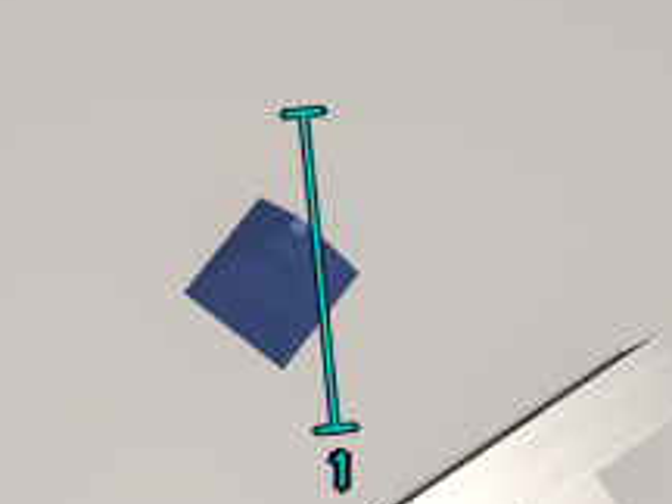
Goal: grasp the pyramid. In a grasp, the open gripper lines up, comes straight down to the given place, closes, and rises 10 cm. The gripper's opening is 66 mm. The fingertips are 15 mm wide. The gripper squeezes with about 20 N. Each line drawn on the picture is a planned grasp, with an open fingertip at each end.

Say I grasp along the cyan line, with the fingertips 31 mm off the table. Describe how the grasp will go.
It slips out as the fingers close.
